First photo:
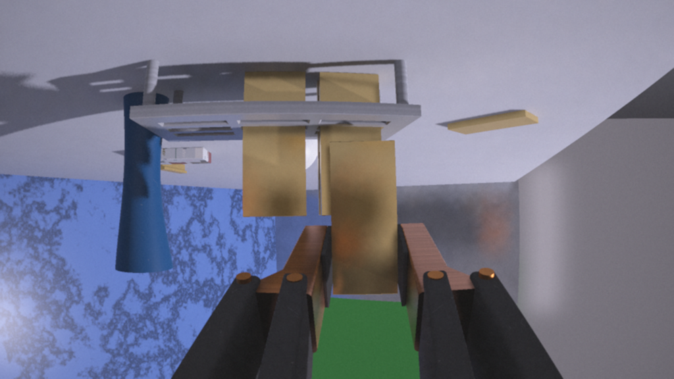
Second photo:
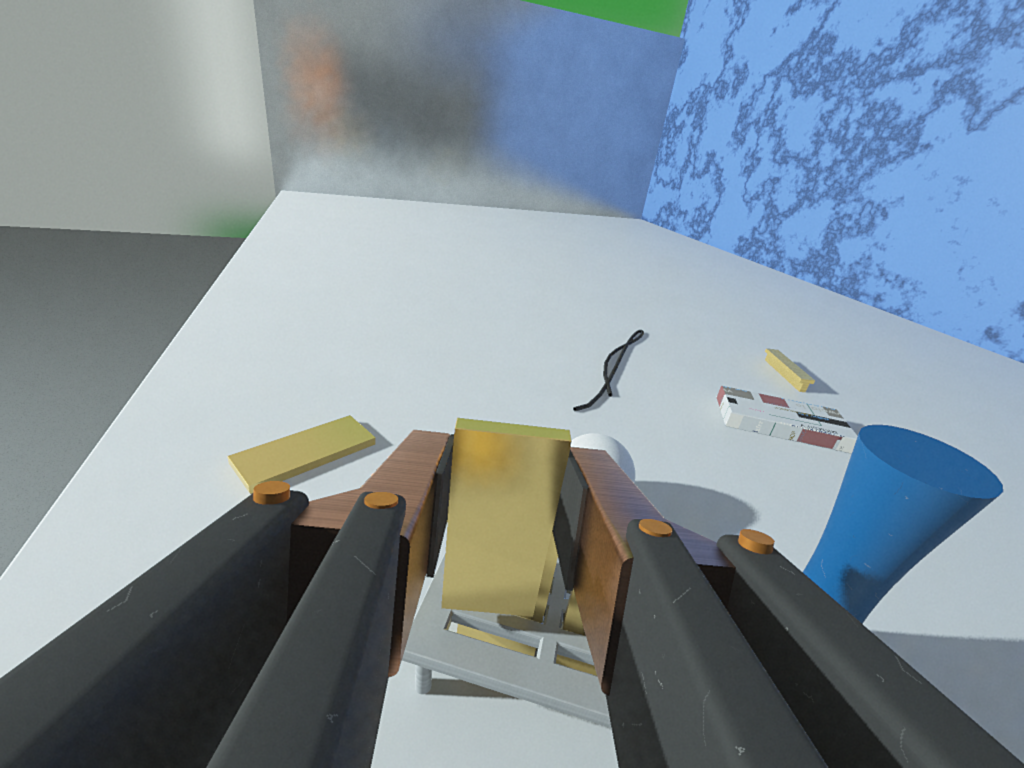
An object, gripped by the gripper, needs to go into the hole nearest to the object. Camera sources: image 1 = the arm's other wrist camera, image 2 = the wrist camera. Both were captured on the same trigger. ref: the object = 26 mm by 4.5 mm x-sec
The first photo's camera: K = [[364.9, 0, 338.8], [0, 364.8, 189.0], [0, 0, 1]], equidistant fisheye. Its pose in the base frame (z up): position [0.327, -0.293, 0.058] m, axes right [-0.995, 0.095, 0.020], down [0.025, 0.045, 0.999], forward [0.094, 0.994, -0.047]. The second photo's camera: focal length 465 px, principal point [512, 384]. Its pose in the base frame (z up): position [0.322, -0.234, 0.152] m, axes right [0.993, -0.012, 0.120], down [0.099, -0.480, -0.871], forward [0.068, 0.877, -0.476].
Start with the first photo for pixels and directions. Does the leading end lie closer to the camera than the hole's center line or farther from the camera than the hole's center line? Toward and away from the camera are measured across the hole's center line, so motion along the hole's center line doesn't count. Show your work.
The first photo: leading end at [362, 141], hole at [355, 122]
The second photo: leading end at [487, 605], hole at [493, 633]
Let g be the gap along the axis, d the offset away from the first photo's camera, and s the offset to the right in the first photo
s ≈ 2.7 mm
In the first photo it looks 7.9 mm out along the axis: 0.97 g + 0.23 d = 7.9
In the second photo it looks 6.5 mm out along the axis: 0.55 g + 0.83 d - 0.08 s = 6.5
Solving: g = 7.4 mm, d = 3.2 mm
Final answer: farther

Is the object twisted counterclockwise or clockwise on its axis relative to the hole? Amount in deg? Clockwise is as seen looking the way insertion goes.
13° counterclockwise
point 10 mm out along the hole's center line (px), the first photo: [355, 147]
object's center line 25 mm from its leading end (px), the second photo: [496, 544]
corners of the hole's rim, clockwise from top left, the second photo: [452, 611], [540, 638], [537, 656], [446, 628]
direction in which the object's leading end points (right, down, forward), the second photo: [-0.12, 0.87, 0.48]
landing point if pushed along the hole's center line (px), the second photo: [485, 622]
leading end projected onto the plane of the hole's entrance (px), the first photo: [361, 123]

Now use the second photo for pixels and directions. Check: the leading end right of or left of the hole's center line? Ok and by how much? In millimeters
2.9 mm left

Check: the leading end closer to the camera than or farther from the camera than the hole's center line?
farther
